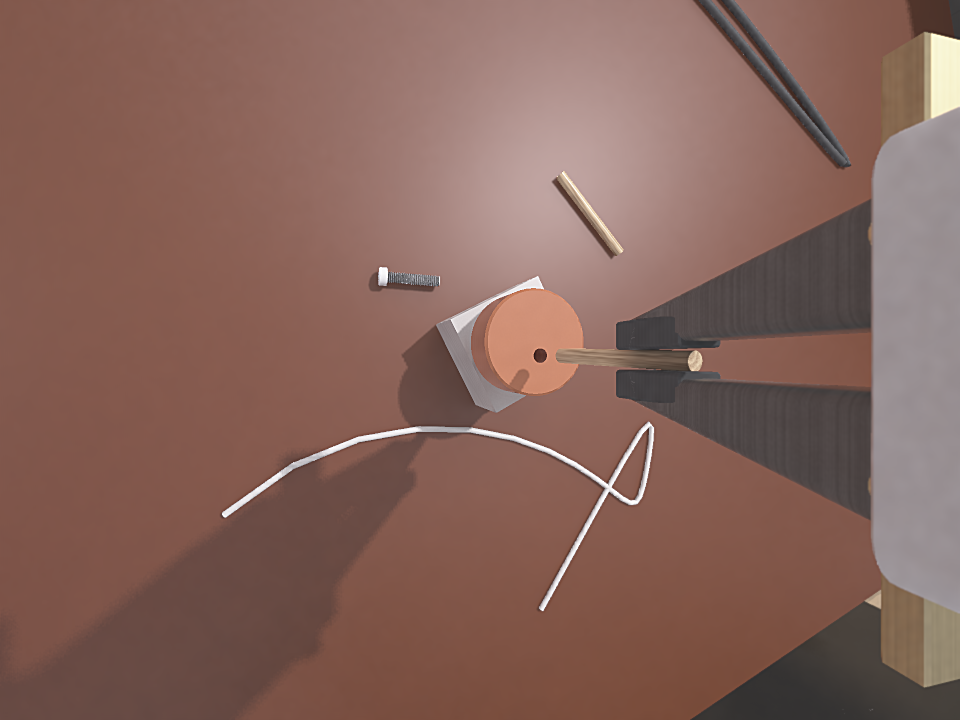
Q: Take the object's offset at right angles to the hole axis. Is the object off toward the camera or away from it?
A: away

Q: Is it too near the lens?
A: No

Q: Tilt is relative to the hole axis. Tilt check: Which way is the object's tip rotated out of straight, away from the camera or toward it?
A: The tip is rotated 10° toward the camera.

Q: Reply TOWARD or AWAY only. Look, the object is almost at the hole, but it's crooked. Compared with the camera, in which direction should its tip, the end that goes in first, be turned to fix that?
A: AWAY

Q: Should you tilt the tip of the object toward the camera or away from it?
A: away
